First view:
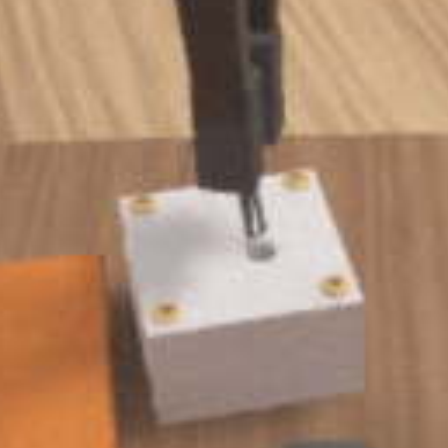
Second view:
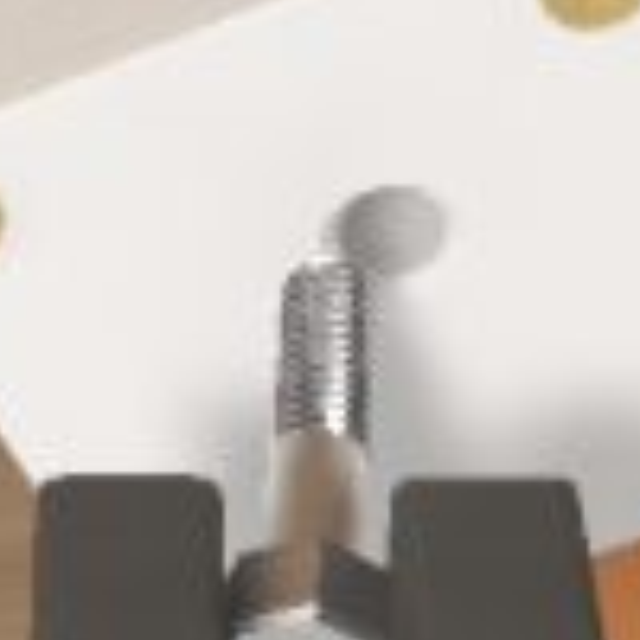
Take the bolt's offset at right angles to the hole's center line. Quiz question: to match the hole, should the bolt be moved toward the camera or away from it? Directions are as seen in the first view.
Toward it

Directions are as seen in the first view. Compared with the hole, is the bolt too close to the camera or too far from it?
Too far

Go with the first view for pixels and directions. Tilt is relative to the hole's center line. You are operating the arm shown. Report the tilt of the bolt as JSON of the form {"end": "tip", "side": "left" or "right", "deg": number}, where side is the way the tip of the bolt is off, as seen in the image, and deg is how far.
{"end": "tip", "side": "right", "deg": 7}

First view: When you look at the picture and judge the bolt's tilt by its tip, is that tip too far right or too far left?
The tip is too far right.

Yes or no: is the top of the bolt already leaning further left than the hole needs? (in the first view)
yes

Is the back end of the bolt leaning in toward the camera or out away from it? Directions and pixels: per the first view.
away

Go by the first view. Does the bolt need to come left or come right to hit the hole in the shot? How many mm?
Right, 1 mm

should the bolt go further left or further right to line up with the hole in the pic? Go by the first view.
further right

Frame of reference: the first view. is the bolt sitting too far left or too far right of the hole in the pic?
too far left
